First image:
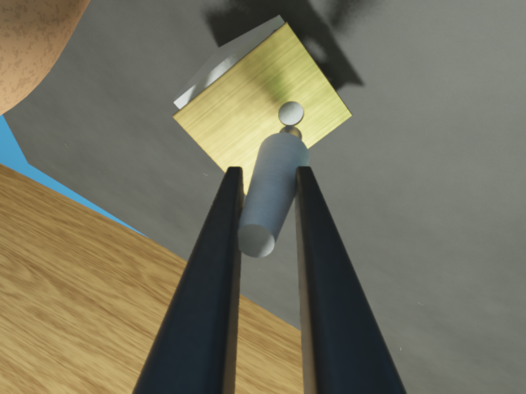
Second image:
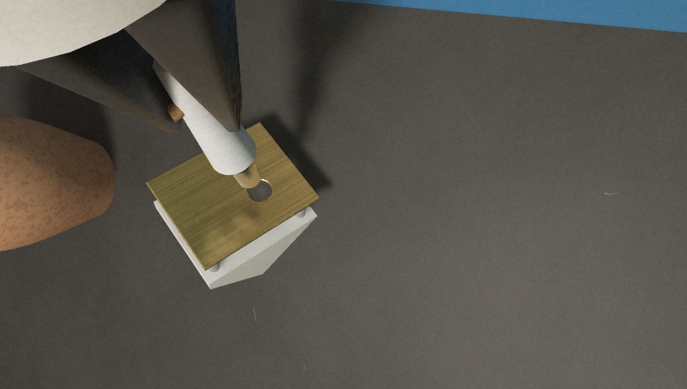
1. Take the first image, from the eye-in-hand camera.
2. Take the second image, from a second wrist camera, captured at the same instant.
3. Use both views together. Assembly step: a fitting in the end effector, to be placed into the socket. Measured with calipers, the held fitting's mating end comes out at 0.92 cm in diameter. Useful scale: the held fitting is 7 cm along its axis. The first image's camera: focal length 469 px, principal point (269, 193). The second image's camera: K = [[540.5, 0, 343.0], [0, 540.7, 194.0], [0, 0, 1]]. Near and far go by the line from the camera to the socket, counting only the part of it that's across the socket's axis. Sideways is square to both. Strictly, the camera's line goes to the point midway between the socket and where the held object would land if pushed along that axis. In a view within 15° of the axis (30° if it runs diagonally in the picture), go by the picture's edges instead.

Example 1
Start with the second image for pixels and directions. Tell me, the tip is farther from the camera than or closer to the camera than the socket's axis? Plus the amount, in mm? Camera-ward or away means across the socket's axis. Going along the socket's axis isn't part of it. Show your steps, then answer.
The second image: tip at (250, 178), socket at (259, 190)
The first image: tip at (290, 136), socket at (291, 113)
Let g be the gap along the axis, d the offset away from the second image's camera, and s the offset to the right in the second image
s ≈ -3.6 mm
In the second image it looks 4.7 mm out along the axis: 0.46 g + 0.89 d + 0.02 s = 4.7
In the first image it looks 7.0 mm out along the axis: 0.36 g - 0.85 d + 0.38 s = 7.0
Solving: g = 16.2 mm, d = -3.0 mm
Answer: closer, 3.0 mm
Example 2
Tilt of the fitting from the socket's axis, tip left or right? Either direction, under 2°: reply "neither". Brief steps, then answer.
Tip at (250, 178)
30 mm back along its center line: (221, 136)
If it were straight, that would be at (247, 136)
The difference has a component of 26.6 px left
At about 3.02 px/mm, that's 26.6 / 3.02 = 8.8 mm
Its back end leans asin(8.8 / 30) = 17° that way, so its tip points right
Answer: right
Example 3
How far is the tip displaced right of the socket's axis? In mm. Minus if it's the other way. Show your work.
Tip at (250, 178), socket at (259, 190)
Gap along the axis ≈ 16.2 mm
Pushed straight in, it lands at (251, 197)
Its miss has a component of 8.8 px left
Scale that way ≈ 2.44 px/mm
Offset = 8.8 / 2.44 = 3.6 mm
Answer: -3.6
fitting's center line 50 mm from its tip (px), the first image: (268, 201)
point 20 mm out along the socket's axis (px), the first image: (301, 131)
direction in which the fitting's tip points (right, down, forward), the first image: [0.16, -0.46, 0.87]
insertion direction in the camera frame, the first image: [-0.14, -0.46, 0.88]
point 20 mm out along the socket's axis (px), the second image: (259, 166)
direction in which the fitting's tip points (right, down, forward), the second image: [0.17, 0.44, 0.88]
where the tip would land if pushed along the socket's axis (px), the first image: (282, 122)
